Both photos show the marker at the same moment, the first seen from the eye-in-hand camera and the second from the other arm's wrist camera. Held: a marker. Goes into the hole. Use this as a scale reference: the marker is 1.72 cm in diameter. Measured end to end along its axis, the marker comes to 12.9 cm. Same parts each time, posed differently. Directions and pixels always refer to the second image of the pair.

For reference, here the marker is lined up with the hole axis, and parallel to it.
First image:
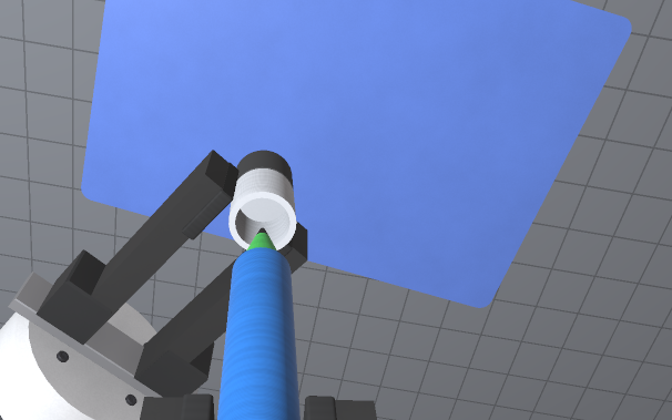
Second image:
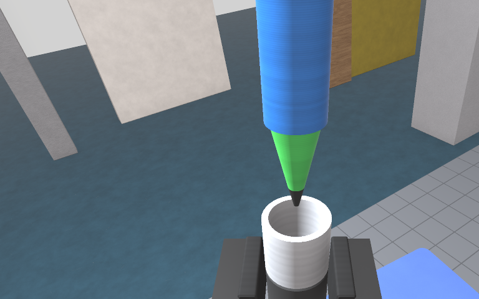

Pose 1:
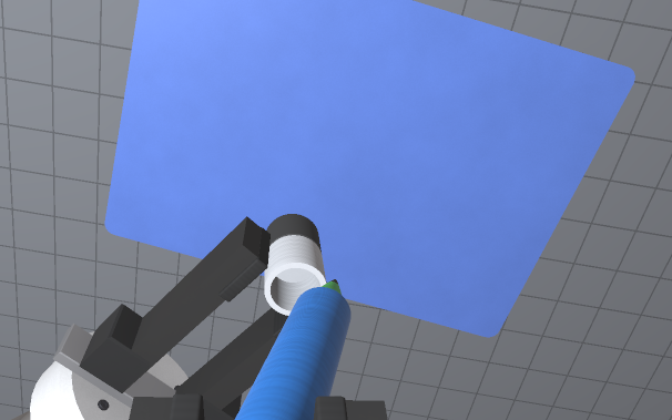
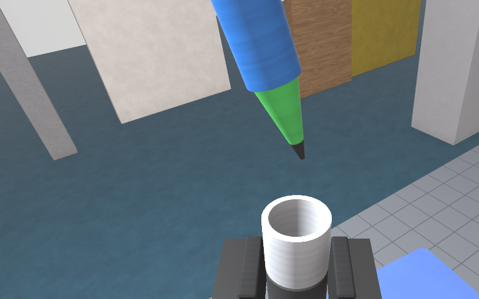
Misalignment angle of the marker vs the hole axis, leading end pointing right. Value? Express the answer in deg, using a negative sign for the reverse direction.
+17
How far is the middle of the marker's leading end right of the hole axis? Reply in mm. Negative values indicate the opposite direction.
+2.0
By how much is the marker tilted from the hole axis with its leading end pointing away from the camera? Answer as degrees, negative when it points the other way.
+1
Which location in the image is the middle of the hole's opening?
x=296, y=216
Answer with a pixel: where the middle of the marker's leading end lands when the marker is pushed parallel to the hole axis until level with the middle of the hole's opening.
x=302, y=186
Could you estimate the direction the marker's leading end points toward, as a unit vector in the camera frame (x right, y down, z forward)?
[0.29, 0.76, 0.58]
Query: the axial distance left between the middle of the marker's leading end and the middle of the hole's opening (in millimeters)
12.3 mm

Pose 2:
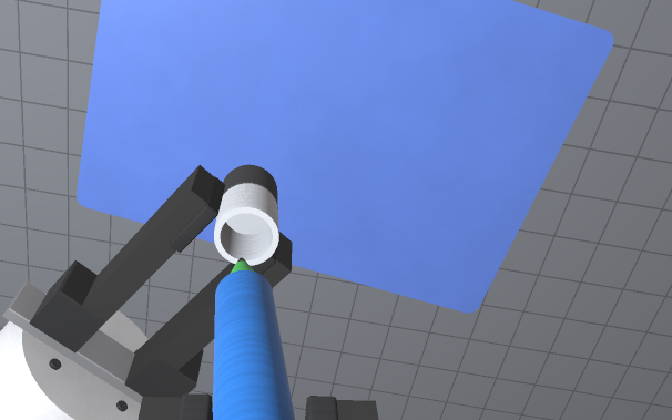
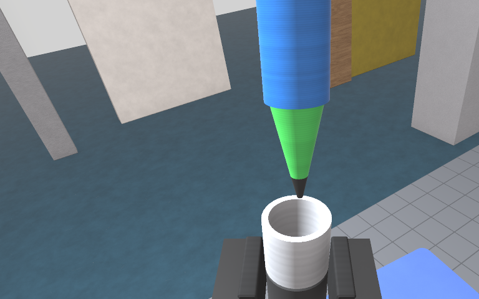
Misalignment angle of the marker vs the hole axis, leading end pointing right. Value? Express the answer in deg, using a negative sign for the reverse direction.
+2
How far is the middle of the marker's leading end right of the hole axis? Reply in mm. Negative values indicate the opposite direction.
+1.1
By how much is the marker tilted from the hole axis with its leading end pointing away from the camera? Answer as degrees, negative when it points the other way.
-7
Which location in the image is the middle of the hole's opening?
x=296, y=216
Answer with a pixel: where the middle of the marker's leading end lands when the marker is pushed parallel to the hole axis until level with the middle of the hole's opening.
x=300, y=223
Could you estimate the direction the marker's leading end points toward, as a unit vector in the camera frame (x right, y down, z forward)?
[0.03, 0.87, 0.48]
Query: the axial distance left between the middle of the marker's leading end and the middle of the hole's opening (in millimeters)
10.9 mm

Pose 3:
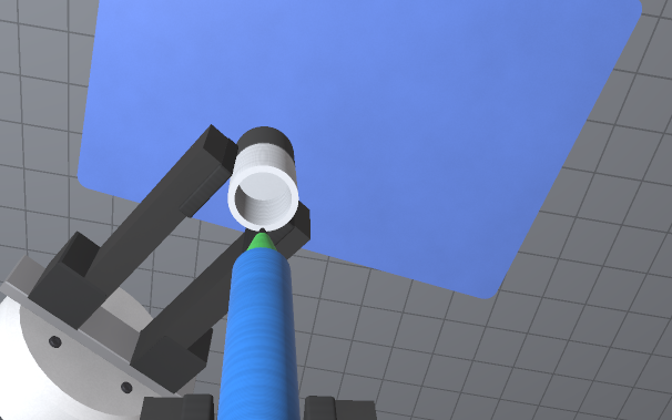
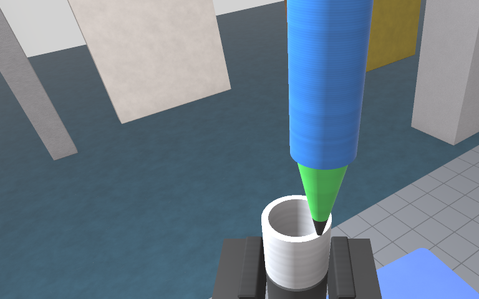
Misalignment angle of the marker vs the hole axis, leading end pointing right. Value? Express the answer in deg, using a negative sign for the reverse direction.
0
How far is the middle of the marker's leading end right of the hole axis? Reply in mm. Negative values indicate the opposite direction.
+7.4
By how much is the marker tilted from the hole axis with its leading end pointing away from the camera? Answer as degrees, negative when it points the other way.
0
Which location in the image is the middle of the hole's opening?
x=296, y=216
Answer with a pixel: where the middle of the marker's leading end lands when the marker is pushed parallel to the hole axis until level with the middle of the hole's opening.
x=319, y=234
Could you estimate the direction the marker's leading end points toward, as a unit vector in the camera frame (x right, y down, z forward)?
[0.01, 0.81, 0.59]
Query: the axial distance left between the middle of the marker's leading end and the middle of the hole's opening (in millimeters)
0.2 mm
